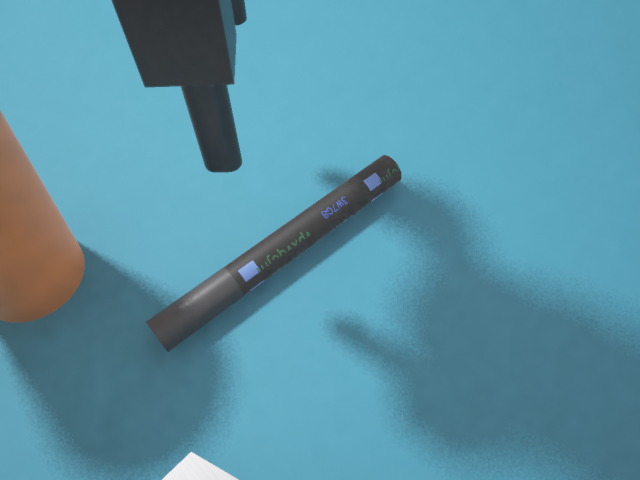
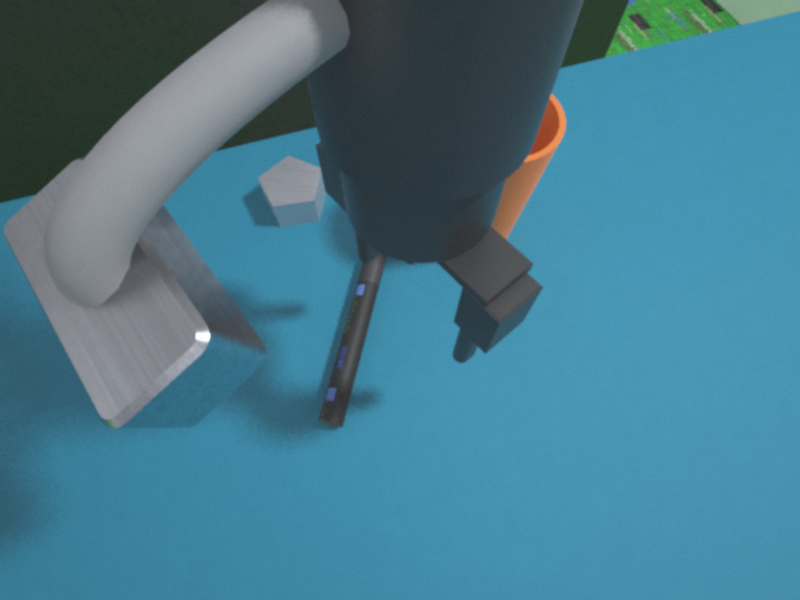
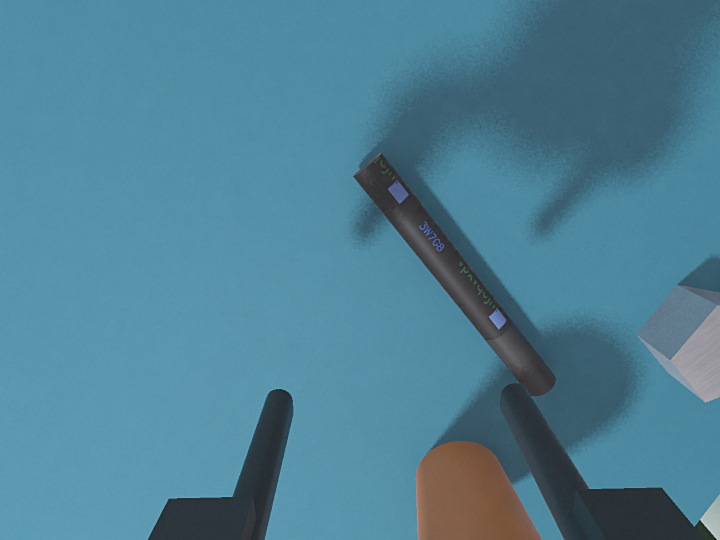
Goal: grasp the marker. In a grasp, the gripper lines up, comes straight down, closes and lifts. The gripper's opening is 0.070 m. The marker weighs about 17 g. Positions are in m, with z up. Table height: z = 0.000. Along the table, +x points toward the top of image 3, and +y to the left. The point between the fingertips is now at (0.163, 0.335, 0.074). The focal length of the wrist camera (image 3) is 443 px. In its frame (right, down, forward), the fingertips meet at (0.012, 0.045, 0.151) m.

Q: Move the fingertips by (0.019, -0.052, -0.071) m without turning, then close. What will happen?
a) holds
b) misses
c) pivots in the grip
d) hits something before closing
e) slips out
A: a

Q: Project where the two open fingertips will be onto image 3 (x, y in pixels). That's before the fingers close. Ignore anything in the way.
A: (420, 281) and (566, 277)

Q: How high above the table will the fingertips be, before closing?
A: 0.004 m

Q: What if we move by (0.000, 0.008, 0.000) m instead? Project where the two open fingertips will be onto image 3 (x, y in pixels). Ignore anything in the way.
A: (269, 403) and (475, 398)

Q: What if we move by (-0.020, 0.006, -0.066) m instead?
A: (301, 358) and (442, 355)

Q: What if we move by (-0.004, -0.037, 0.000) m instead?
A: (402, 414) and (606, 410)

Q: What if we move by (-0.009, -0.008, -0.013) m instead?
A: (321, 403) and (508, 398)

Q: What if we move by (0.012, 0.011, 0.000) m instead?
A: (259, 372) and (469, 367)

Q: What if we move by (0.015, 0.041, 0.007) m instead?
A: (158, 378) and (380, 372)

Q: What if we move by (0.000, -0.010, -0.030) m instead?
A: (328, 359) and (501, 355)

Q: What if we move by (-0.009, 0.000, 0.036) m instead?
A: (276, 510) and (536, 504)
